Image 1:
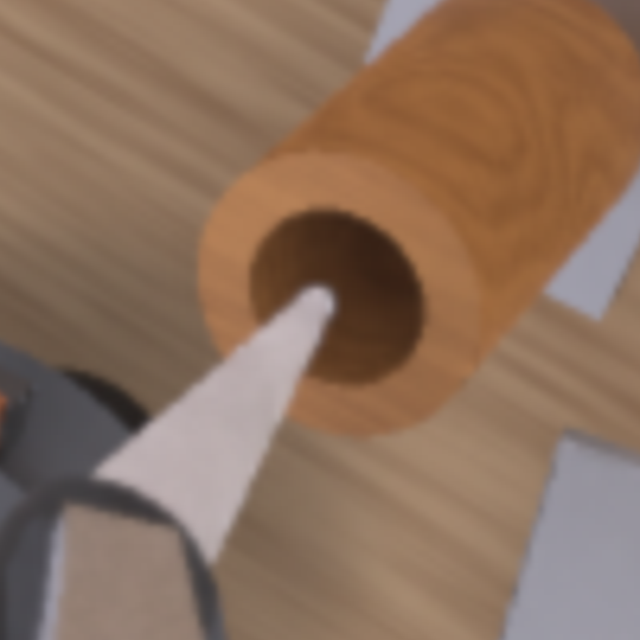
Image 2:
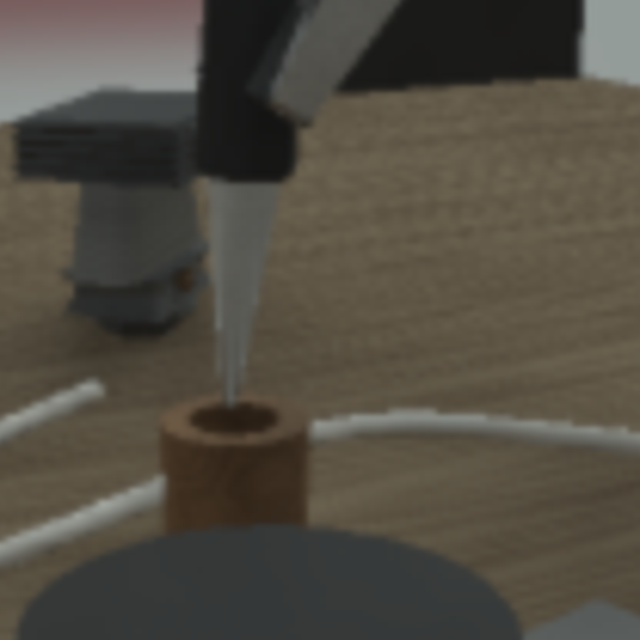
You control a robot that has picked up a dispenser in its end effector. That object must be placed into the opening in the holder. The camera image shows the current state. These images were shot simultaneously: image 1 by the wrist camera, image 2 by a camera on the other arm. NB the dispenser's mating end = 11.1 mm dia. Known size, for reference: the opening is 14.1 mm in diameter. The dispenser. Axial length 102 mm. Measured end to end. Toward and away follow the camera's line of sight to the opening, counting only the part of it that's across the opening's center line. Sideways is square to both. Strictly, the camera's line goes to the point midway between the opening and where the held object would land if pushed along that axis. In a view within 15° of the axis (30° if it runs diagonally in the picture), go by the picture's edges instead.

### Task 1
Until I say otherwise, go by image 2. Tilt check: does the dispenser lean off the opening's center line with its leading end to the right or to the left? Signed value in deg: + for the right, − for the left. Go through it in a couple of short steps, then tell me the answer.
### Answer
Leading end at [229, 403]
50 mm back along its center line: [250, 76]
If it were straight, that would be at [224, 76]
The difference has a component of 26.5 px to the right
At about 7.0 px/mm, that's 26.5 / 7.0 = 3.8 mm
Its tail end leans asin(3.8 / 50) = 4° that way, so its leading end points to the left
So: -4

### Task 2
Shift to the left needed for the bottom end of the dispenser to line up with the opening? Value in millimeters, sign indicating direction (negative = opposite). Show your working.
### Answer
Leading end at [229, 403], opening at [234, 418]
Gap along the axis ≈ 2.3 mm
Pushed straight in, it lands at [229, 417]
Its miss has a component of 5.4 px to the left
Scale that way ≈ 6.62 px/mm
Offset = 5.4 / 6.62 = 0.8 mm
So: -0.8

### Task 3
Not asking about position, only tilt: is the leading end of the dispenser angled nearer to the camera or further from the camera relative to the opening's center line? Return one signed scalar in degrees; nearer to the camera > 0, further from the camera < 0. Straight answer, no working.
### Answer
0
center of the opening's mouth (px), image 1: [335, 299]
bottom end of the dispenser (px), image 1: [318, 301]
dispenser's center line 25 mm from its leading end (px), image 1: [181, 481]
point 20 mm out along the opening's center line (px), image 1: [215, 421]
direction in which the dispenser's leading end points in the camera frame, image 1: [0.47, -0.62, 0.63]
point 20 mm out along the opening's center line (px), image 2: [233, 292]
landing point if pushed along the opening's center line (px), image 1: [331, 288]
